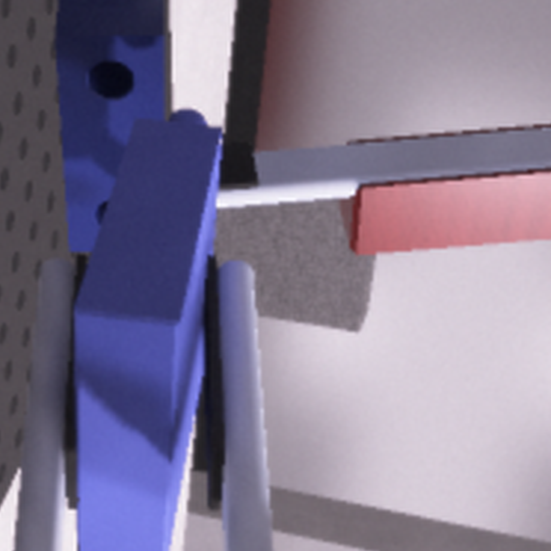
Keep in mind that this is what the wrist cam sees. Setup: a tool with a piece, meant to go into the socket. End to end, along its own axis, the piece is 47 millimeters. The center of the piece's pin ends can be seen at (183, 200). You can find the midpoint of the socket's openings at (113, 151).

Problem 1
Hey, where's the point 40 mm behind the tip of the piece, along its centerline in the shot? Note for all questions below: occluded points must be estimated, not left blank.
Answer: (133, 409)

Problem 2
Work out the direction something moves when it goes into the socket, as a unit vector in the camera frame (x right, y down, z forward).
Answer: [0.01, -0.71, 0.71]

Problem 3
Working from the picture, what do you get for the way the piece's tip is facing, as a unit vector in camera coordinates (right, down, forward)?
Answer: [0.16, -0.62, 0.77]

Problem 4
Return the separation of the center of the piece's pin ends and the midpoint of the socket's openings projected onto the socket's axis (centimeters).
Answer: 1.1 cm

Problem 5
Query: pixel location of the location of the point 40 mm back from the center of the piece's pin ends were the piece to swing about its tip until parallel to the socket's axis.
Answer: (188, 441)

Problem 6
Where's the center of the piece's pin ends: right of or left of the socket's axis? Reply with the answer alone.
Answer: right

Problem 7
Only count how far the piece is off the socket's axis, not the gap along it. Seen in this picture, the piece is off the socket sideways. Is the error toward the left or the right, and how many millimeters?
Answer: Toward the right, 9 mm

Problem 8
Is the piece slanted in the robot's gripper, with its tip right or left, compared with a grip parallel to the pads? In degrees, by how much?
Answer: right, 9°

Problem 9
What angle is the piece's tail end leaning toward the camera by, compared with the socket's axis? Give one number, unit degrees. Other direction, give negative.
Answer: 6

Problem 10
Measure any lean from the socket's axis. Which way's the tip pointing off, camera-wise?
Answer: Away from the camera.

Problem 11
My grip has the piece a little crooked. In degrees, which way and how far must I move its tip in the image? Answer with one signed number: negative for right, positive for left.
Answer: 9°

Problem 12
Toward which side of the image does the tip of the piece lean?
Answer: Right
